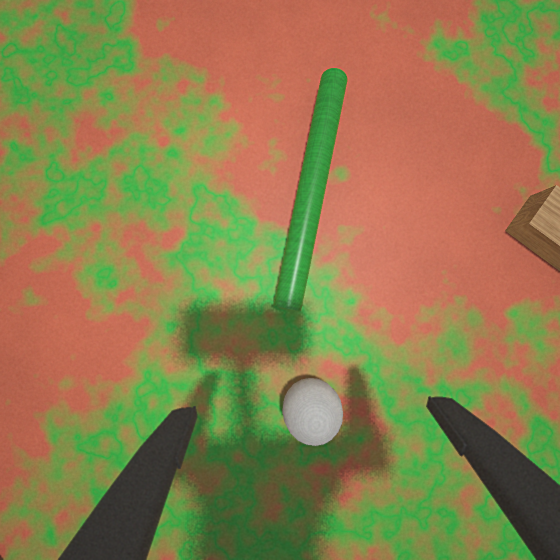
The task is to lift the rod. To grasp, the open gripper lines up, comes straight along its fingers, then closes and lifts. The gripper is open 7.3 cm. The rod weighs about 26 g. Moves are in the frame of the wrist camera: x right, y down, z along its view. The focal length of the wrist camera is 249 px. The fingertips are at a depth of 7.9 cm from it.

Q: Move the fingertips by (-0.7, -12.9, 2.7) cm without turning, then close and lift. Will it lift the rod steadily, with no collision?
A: No
